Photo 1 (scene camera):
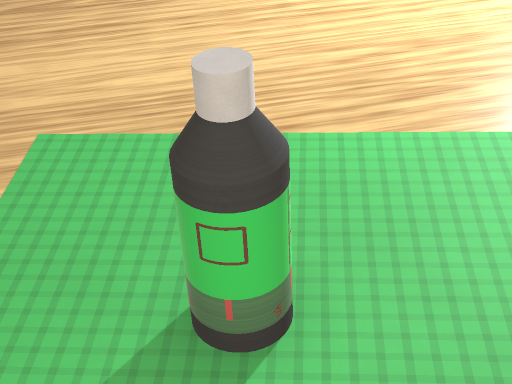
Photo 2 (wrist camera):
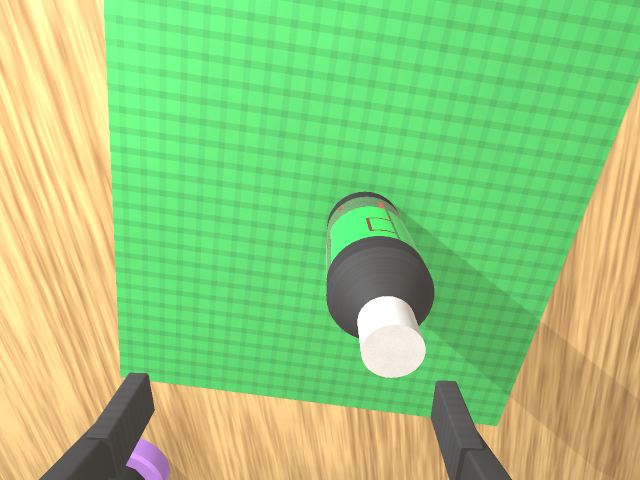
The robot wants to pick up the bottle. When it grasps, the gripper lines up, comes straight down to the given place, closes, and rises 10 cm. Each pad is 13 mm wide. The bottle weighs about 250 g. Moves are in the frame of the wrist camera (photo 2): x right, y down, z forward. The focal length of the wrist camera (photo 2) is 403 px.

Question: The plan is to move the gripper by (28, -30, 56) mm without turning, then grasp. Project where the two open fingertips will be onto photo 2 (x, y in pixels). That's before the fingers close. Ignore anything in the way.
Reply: (260, 283) and (458, 287)

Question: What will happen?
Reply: A finger catches its edge, and pushes it aside.

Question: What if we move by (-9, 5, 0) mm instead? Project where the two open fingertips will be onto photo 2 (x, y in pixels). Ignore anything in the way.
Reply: (126, 406) and (406, 413)

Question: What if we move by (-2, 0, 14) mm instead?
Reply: (162, 377) and (415, 383)

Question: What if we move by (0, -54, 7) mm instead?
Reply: (160, 230) and (427, 235)

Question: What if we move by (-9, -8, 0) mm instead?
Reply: (124, 369) and (404, 376)

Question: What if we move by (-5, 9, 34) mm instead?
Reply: (173, 383) and (396, 389)

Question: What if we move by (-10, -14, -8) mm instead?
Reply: (110, 358) and (408, 366)

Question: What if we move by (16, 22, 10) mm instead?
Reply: (208, 441) and (469, 449)

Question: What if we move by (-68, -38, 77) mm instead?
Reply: (82, 264) and (259, 268)
